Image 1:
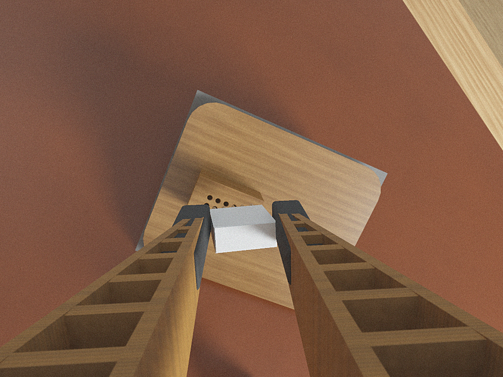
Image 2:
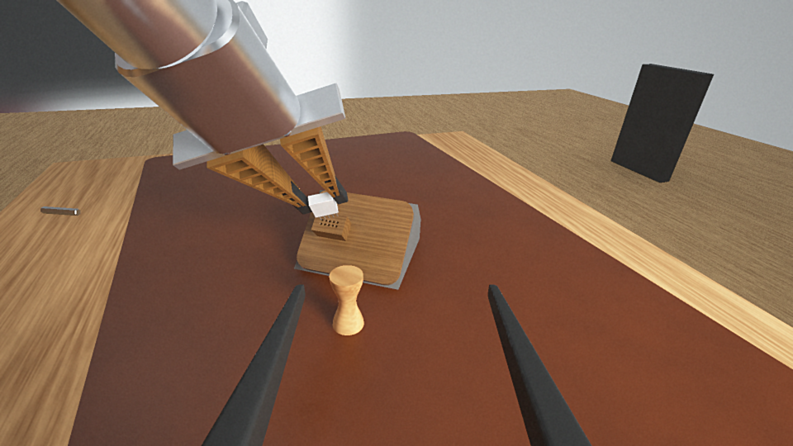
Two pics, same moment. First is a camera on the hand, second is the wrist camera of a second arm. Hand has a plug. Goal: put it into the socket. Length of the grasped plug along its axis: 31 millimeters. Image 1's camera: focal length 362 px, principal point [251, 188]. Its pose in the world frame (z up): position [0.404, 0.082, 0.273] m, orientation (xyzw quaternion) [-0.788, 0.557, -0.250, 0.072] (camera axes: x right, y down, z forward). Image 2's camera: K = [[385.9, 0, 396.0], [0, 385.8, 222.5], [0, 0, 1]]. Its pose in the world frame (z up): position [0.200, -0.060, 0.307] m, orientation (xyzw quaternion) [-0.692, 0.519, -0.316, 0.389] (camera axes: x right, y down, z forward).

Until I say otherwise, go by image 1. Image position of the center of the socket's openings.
[224, 207]

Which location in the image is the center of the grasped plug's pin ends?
[233, 211]

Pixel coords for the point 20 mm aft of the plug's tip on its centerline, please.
[240, 226]

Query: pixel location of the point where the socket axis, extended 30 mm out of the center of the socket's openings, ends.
[225, 233]

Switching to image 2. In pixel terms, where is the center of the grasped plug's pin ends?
[328, 215]

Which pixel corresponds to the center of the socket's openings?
[329, 223]

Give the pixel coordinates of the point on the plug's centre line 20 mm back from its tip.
[323, 204]

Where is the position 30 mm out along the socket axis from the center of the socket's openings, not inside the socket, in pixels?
[317, 208]

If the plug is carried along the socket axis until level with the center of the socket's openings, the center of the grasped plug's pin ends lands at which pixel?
[332, 220]

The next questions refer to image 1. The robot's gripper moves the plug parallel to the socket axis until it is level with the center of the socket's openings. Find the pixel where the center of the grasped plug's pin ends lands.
[232, 203]

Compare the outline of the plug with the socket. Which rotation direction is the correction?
Clockwise

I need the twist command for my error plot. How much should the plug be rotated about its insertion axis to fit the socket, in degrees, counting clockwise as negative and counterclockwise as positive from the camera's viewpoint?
-25.6°

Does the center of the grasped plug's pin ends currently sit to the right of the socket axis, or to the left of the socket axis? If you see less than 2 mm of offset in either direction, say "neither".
right

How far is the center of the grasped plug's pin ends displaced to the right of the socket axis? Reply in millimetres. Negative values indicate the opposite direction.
3

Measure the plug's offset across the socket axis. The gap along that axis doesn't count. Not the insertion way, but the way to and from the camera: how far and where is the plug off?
1 mm too close to the camera

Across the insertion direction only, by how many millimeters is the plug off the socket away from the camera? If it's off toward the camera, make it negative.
-1 mm

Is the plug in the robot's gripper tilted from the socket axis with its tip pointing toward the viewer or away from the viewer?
away

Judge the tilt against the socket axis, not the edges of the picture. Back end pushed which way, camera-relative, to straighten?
Away from the camera.

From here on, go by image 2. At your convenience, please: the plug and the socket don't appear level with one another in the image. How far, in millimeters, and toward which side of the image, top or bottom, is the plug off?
Toward the top, 2 mm

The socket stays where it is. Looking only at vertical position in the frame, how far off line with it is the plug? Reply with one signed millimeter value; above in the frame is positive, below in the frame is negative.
+2 mm
